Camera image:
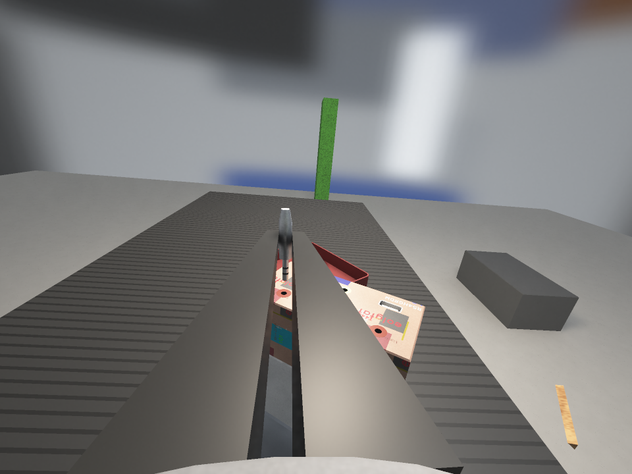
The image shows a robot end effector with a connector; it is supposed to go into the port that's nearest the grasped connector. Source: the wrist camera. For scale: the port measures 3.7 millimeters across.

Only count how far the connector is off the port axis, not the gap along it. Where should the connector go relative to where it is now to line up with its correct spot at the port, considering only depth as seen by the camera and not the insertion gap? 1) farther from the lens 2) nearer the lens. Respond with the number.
1
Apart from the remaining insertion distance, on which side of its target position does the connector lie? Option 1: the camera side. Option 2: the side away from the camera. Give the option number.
1
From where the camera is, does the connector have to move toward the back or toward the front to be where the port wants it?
back
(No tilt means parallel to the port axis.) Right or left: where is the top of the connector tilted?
left
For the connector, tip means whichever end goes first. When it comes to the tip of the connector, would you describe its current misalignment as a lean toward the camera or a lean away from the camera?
Toward
